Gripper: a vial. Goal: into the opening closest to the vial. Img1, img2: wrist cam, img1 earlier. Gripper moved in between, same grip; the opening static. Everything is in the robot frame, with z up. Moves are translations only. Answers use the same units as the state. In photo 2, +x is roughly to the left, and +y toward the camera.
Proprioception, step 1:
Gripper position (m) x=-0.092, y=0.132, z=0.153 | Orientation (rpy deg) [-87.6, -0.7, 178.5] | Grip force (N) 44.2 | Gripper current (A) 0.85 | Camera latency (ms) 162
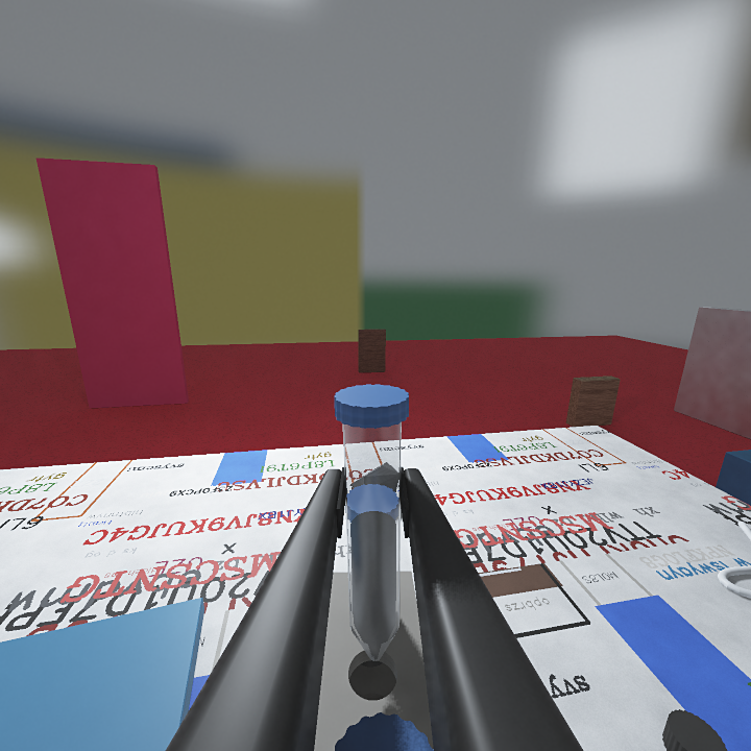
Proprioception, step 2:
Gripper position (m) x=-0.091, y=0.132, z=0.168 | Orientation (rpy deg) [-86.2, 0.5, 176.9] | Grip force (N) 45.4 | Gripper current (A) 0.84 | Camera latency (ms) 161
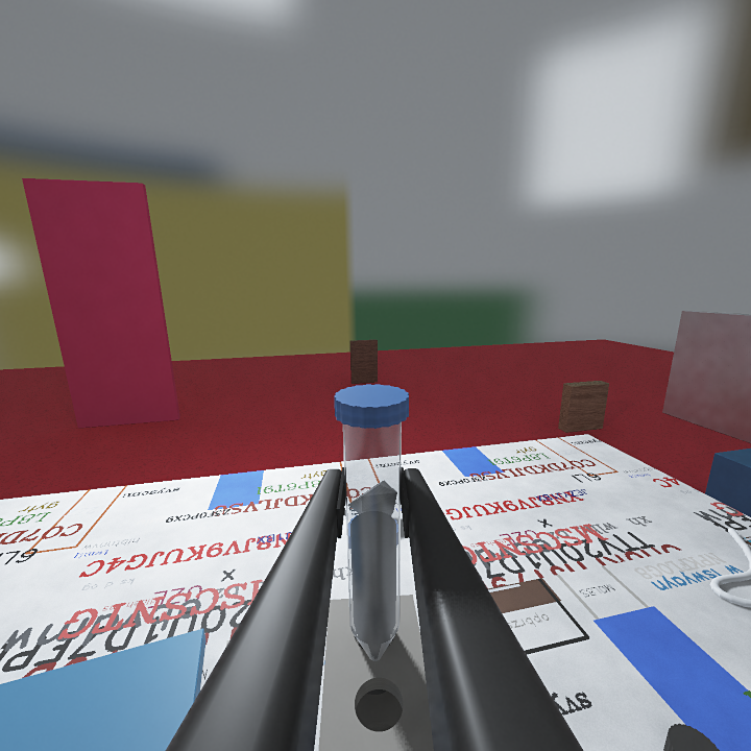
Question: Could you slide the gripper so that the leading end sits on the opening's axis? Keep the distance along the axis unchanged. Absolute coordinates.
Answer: x=-0.092, y=0.132, z=0.168
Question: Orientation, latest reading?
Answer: [-86.2, 0.5, 176.9]
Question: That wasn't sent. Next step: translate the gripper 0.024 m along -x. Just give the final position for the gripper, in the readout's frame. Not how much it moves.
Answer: x=-0.115, y=0.132, z=0.168
